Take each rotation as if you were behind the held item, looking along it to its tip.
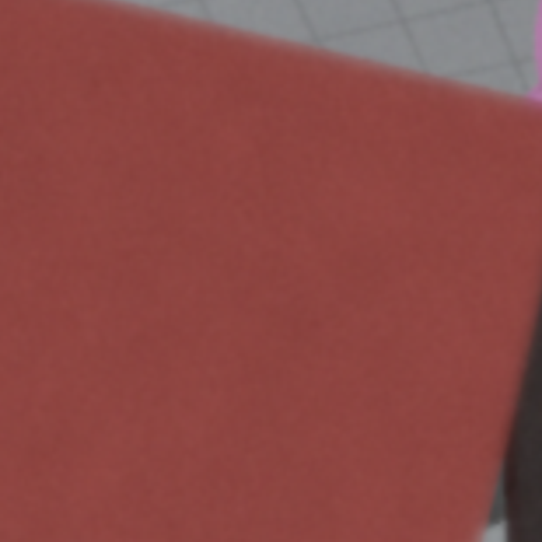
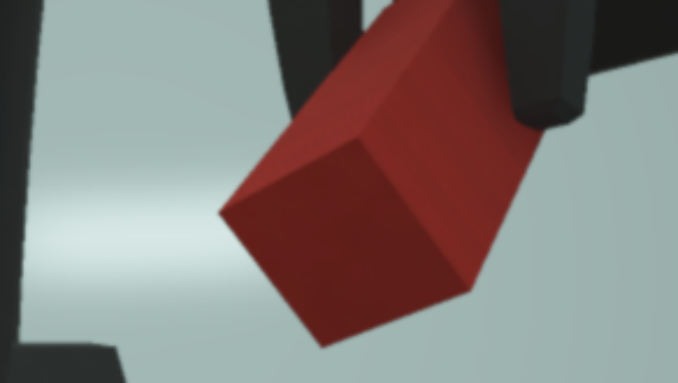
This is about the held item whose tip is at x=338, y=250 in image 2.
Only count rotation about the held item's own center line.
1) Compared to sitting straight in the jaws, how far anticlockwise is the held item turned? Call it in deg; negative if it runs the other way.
-13

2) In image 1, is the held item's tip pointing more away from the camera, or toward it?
away
